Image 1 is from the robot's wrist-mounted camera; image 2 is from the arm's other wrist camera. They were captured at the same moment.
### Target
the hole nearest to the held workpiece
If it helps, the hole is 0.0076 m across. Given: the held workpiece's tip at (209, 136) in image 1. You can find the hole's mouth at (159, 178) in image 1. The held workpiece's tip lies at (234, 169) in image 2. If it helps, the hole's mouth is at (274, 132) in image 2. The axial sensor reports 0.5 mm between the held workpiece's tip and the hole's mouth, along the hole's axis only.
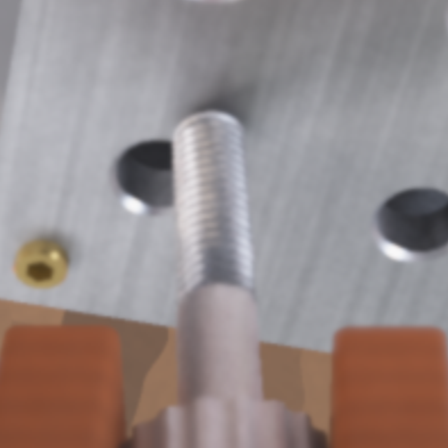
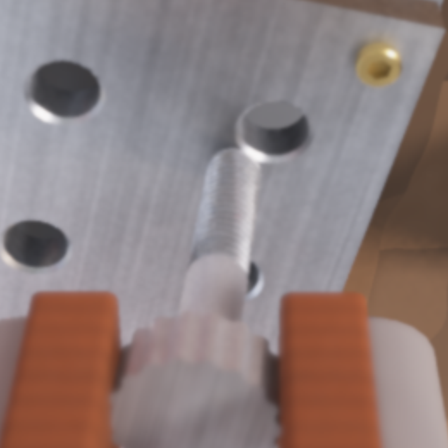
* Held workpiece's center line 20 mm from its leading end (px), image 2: (214, 294)
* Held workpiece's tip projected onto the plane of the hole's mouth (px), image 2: (234, 167)

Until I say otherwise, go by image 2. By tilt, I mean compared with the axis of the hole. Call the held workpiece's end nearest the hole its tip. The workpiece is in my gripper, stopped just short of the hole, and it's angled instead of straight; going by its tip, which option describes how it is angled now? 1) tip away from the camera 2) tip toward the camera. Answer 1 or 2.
1
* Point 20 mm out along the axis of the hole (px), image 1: (137, 363)

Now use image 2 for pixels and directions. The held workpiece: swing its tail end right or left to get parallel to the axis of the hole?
Right
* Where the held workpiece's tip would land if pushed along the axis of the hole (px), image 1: (209, 133)

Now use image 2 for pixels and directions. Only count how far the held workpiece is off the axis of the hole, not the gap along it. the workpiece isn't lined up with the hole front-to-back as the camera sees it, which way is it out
back, away from the camera

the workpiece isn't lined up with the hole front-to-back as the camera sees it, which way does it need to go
forward, toward the camera
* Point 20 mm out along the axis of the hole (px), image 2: (277, 268)

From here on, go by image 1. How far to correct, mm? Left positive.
4 mm
